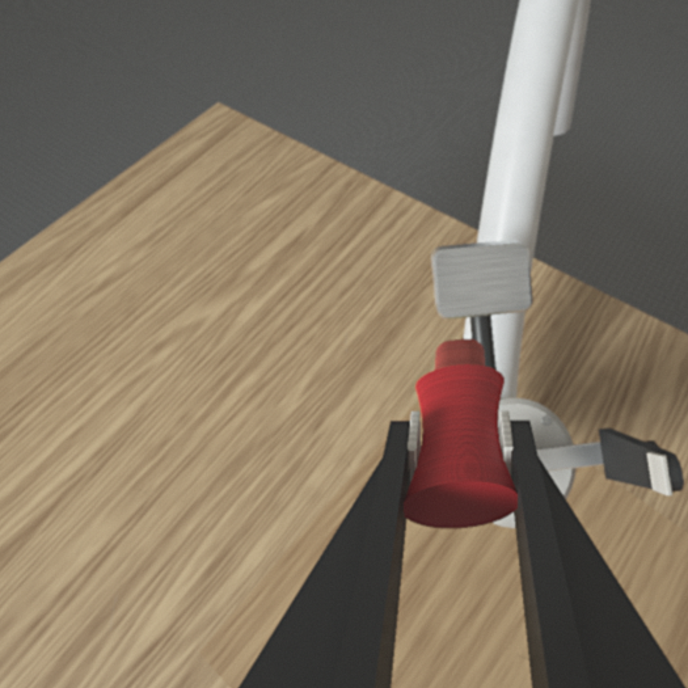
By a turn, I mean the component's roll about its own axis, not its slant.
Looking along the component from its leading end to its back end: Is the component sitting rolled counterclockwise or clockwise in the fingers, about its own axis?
Clockwise

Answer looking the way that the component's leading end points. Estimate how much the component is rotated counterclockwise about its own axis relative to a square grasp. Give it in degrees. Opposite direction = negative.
+5.9

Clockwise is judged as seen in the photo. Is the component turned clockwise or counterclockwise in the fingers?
Counterclockwise
